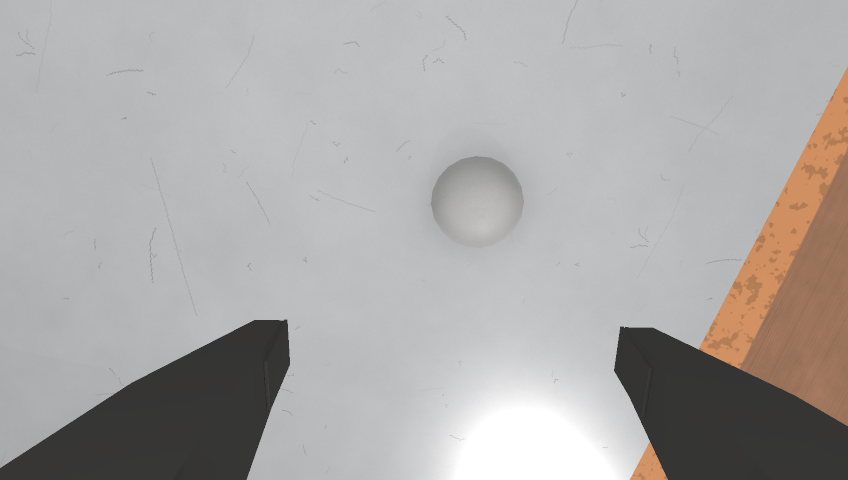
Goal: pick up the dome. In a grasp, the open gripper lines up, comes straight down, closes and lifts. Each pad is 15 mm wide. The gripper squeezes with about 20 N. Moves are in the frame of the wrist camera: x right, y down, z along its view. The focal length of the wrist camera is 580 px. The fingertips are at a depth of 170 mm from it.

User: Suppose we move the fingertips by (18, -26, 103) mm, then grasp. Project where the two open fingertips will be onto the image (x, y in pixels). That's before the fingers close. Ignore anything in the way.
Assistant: (378, 248) and (582, 252)

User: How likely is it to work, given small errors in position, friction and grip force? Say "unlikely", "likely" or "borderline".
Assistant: unlikely

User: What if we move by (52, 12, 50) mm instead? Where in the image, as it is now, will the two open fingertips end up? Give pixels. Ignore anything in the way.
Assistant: (458, 350) and (710, 355)

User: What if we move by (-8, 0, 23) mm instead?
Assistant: (281, 329) and (569, 335)

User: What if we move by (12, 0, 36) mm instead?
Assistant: (345, 324) and (615, 329)

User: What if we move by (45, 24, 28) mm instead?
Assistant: (439, 398) and (720, 404)

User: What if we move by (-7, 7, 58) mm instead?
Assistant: (306, 333) and (551, 338)

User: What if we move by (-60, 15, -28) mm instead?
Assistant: (13, 425) and (408, 432)

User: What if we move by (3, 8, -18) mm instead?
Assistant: (283, 384) and (649, 391)
